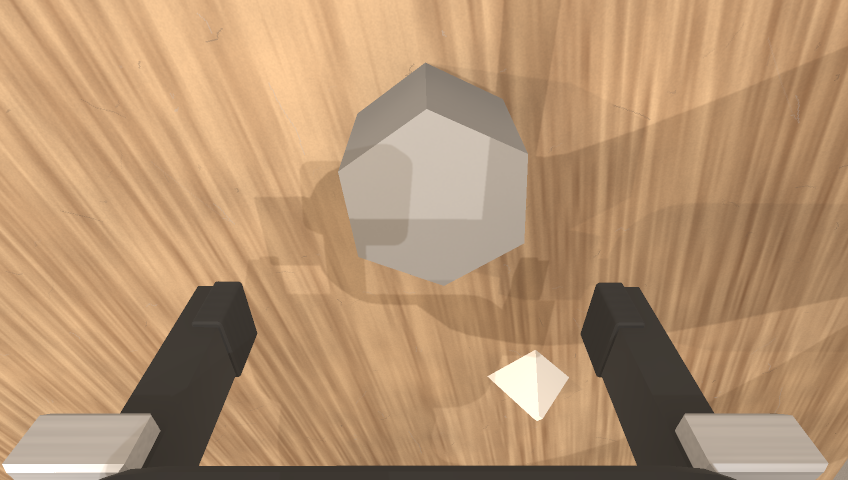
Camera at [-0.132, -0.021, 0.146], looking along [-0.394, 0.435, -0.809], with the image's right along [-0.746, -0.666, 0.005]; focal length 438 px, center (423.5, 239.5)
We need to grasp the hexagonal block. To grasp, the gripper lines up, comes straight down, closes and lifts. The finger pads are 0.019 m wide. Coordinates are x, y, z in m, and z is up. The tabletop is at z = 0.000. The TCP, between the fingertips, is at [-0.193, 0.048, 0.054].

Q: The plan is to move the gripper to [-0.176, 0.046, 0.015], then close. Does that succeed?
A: Yes

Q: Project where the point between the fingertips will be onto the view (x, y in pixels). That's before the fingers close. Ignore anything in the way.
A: [387, 203]

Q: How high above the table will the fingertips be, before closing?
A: 0.015 m

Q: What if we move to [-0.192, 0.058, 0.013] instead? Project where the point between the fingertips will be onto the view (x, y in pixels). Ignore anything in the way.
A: [399, 244]
